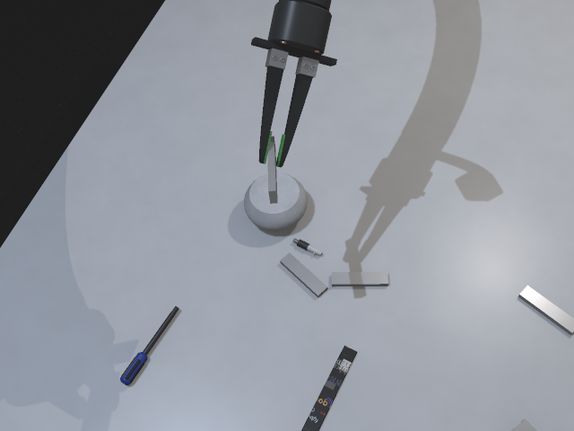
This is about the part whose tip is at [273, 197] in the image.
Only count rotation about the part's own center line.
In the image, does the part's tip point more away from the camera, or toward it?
toward
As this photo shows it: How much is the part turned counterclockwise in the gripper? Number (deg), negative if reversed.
+23
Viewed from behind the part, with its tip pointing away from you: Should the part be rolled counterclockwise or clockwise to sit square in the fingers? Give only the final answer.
counterclockwise
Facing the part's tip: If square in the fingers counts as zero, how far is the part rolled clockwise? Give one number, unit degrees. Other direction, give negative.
-23
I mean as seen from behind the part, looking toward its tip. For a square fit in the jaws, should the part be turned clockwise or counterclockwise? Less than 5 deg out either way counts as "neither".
counterclockwise
